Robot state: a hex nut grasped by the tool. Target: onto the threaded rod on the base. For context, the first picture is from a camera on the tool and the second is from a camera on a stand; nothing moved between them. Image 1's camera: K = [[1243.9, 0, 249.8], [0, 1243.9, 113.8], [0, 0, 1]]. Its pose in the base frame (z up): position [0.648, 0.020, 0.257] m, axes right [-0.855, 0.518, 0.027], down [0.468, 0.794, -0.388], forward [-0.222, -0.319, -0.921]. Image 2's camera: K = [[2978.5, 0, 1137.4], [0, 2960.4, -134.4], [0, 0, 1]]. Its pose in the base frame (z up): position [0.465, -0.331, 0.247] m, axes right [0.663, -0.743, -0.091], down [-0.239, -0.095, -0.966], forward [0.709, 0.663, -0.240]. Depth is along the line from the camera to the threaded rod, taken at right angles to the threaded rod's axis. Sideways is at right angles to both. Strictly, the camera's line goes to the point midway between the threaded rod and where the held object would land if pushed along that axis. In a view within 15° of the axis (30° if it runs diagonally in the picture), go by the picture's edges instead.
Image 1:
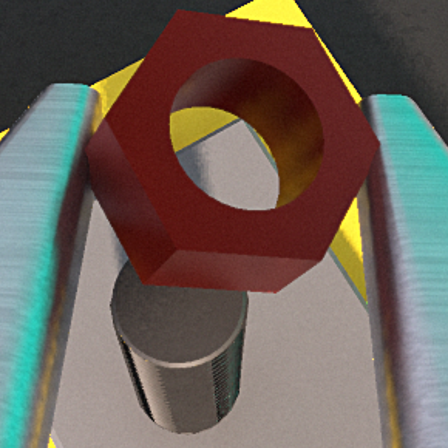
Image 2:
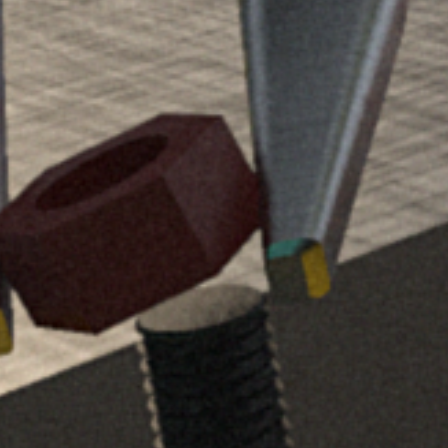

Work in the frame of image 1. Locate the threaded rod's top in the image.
(178, 299)
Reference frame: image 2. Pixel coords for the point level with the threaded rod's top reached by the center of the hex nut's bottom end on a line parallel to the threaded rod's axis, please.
(170, 346)
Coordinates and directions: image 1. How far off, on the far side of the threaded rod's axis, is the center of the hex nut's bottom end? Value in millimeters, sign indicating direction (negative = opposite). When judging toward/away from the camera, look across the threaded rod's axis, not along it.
11
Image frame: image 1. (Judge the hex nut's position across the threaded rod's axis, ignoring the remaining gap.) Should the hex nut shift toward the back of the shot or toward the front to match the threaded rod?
Toward the front
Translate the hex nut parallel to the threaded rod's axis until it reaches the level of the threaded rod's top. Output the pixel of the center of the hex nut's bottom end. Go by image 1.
(209, 204)
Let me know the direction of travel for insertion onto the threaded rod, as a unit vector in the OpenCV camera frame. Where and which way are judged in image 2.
[0.09, 0.97, 0.24]
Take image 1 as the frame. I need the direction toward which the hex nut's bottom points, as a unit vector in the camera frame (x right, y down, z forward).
[-0.32, 0.37, 0.87]
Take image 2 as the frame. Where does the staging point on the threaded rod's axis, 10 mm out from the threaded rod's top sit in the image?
(186, 230)
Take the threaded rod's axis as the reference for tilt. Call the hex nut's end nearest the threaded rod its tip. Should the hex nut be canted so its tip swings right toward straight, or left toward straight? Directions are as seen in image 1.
Right
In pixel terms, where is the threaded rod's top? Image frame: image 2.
(200, 307)
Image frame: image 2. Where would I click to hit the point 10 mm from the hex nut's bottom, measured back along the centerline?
(116, 198)
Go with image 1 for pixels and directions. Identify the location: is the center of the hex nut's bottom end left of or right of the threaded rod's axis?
right
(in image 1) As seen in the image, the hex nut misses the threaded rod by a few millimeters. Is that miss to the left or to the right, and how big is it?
To the right, 4 mm
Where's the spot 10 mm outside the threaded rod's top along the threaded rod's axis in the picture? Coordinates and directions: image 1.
(176, 276)
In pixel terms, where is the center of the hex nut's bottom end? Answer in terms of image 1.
(209, 176)
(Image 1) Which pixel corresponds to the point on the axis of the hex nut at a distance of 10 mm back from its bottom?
(237, 144)
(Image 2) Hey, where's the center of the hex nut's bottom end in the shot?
(156, 270)
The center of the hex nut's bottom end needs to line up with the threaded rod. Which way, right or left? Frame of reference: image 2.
right
